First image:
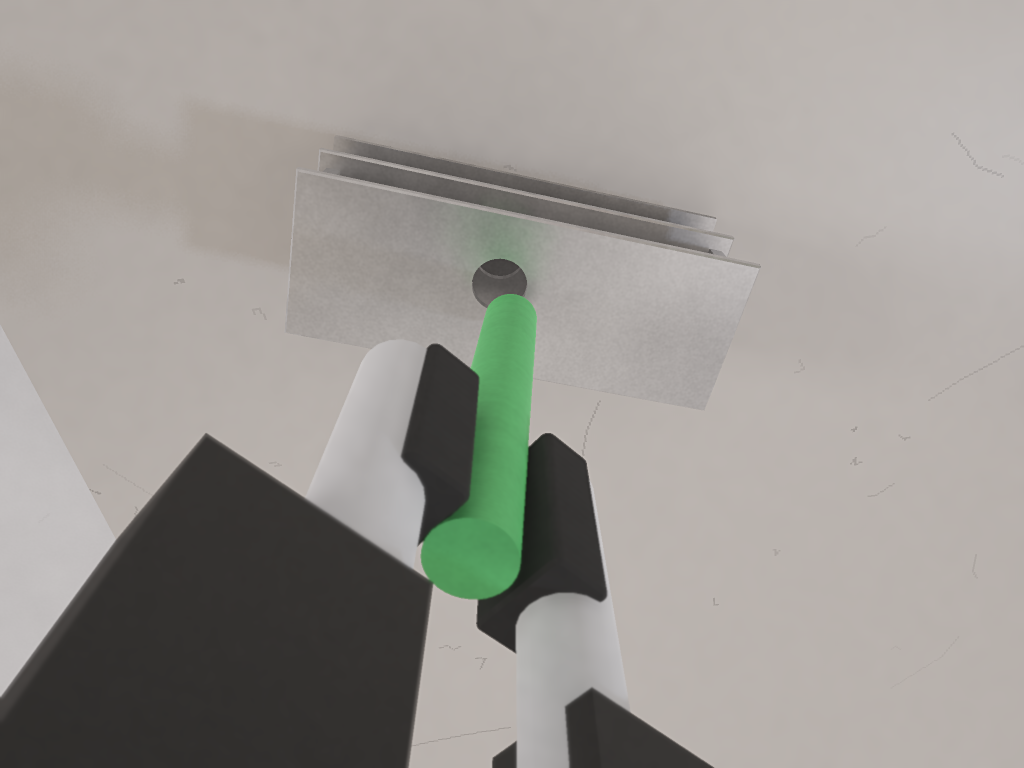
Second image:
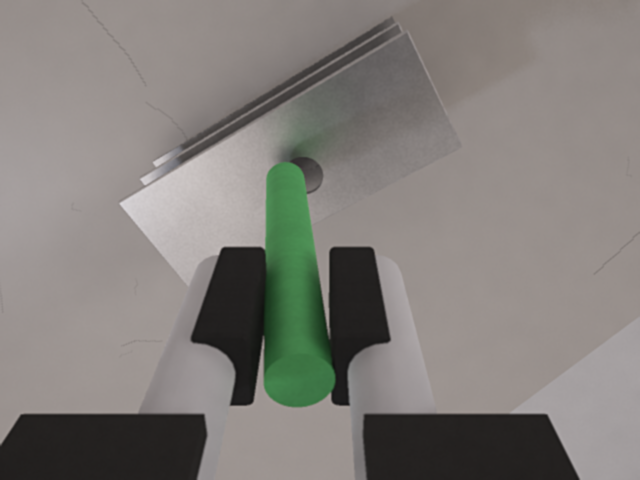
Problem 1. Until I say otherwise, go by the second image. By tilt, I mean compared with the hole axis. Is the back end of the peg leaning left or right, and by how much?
Right, 6°
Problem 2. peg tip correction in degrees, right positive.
6
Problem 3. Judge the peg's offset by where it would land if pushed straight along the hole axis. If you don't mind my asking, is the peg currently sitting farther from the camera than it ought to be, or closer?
closer
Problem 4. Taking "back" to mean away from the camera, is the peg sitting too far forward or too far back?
too far forward
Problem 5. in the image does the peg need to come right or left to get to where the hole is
right
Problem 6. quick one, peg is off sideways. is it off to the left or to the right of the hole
to the left
